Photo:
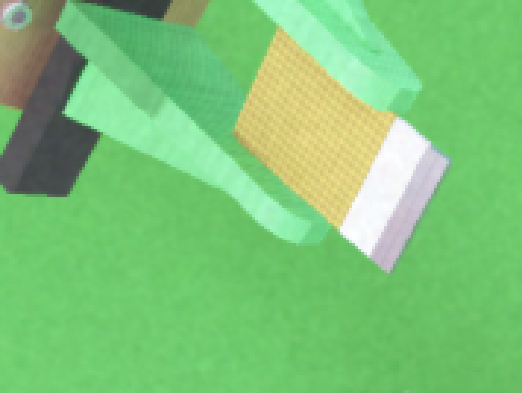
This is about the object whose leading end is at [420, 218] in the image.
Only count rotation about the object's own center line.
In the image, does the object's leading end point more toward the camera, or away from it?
toward
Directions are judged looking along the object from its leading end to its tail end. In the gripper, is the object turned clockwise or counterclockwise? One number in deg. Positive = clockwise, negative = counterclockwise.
-4
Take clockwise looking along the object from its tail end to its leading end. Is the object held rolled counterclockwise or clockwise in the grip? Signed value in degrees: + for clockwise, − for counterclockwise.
+4
